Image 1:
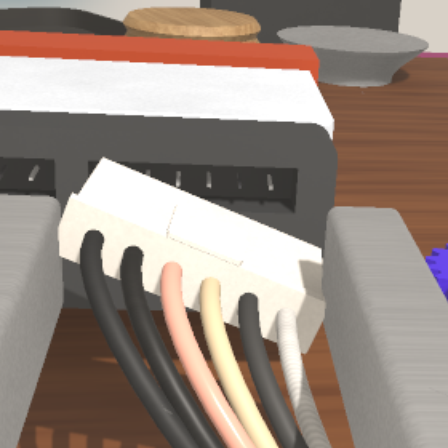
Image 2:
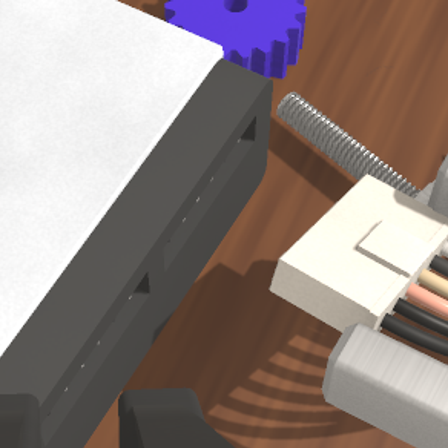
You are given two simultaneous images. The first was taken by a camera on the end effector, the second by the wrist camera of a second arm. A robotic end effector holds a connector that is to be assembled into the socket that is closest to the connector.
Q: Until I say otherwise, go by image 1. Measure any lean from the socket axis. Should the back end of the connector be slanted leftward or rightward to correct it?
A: It should be slanted rightward.
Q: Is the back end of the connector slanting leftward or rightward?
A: It slants leftward.
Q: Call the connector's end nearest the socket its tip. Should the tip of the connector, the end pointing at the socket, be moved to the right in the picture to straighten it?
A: No
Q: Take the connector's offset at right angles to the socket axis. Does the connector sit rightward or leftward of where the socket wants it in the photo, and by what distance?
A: Rightward, 2.1 mm
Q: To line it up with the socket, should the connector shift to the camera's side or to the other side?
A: the other side
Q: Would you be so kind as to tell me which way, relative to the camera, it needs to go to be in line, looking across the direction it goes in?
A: Away from the camera
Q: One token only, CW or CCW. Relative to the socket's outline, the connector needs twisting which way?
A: CCW
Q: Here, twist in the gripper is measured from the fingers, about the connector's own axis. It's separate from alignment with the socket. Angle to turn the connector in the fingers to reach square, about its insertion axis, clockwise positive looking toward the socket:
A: -20°
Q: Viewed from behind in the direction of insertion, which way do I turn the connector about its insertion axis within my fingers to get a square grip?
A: Anticlockwise
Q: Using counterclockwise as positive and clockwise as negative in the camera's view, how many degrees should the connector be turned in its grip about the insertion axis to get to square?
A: +20°
